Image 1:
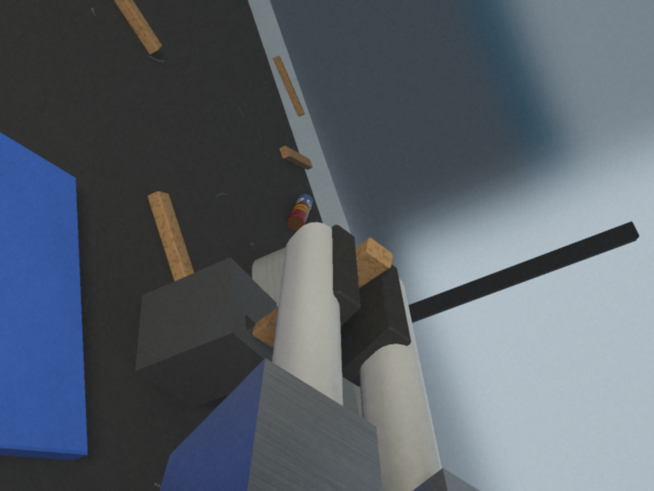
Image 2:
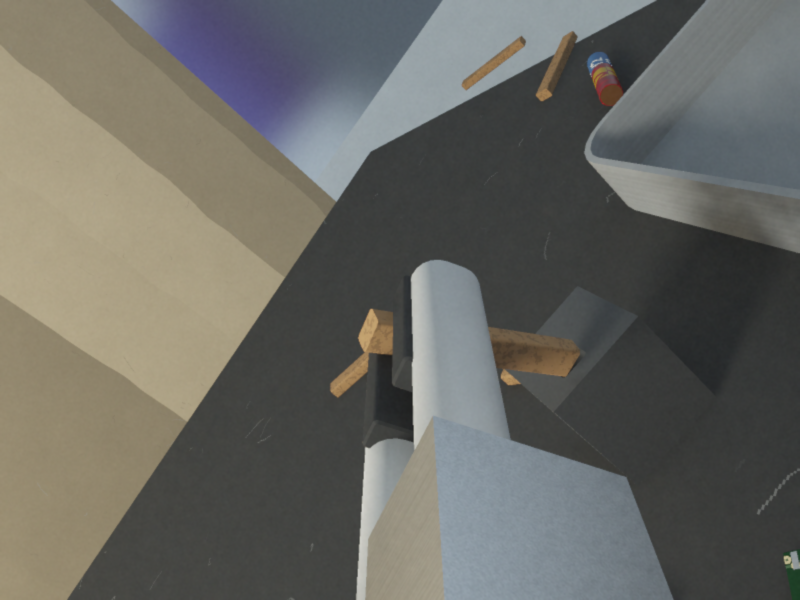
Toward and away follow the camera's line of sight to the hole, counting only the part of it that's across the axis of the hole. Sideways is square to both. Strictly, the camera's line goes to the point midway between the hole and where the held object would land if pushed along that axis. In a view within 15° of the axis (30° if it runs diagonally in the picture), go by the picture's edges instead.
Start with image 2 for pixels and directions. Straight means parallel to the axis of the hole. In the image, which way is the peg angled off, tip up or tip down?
Tip up
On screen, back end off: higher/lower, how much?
Lower, 27°
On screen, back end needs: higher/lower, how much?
Higher, 27°
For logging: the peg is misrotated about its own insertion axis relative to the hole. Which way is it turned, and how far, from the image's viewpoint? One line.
clockwise 16 degrees
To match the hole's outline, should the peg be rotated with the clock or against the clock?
against
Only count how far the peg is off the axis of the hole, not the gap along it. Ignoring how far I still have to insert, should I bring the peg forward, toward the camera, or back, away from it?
I should bring it back.
